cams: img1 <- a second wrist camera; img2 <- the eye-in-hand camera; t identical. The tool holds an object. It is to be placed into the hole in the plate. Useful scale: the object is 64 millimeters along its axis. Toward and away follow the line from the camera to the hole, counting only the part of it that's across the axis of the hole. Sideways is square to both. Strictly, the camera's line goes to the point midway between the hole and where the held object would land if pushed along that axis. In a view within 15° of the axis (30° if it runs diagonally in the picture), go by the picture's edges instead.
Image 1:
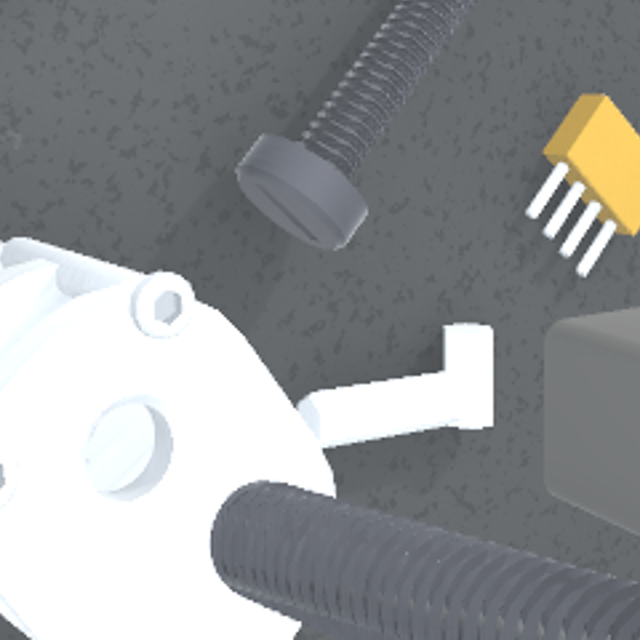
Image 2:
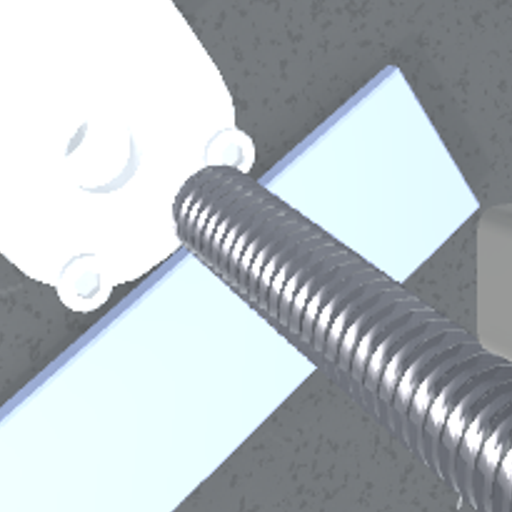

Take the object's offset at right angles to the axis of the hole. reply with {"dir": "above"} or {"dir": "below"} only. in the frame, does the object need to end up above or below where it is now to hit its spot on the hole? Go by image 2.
{"dir": "below"}
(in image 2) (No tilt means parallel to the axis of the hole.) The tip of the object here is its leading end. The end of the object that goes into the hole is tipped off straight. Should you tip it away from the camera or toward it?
away
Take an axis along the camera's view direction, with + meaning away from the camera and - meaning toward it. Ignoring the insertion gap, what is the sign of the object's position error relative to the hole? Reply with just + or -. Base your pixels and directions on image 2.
+
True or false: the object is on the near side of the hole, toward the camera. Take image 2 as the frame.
False
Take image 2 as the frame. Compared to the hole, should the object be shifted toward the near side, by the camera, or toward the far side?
Toward the near side, 1 mm.
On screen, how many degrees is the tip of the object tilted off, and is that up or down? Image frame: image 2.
4.9°, up
